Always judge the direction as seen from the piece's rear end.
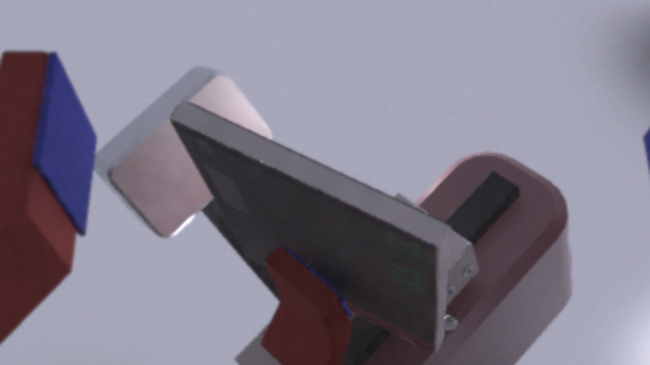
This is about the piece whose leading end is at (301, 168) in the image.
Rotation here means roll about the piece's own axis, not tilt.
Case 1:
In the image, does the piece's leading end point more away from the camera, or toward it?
Toward
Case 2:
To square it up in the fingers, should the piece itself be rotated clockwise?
No
